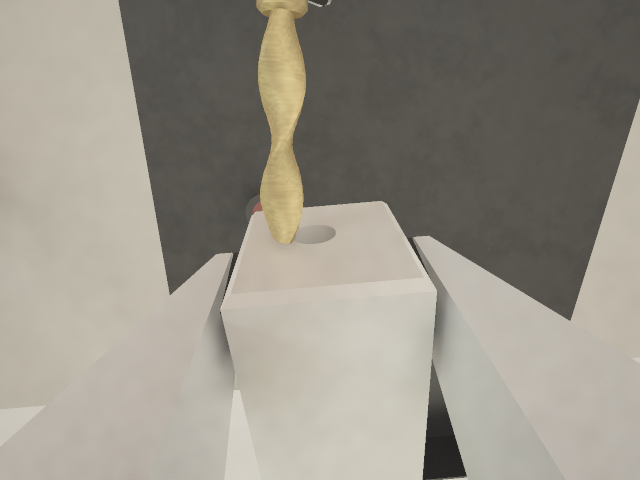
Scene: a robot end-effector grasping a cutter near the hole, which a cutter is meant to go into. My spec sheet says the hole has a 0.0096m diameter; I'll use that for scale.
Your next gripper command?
Tilt the cutter's back end 7° to the left and 6° nearer to the camera, pivoting on its leading end. Shift the cutter 6.9 mm to the right and 1.1 mm further from the camera. Then push it straight in.
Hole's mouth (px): [314, 233]
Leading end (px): [281, 237]
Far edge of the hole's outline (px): [312, 225]
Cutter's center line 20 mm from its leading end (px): [282, 139]
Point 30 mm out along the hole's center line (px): [300, 83]
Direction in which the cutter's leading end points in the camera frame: [-0.04, 0.94, 0.34]
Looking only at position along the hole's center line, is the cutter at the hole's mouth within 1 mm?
Yes
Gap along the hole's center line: 0.6 mm
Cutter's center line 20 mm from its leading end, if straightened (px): [268, 141]
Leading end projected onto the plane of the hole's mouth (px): [282, 239]
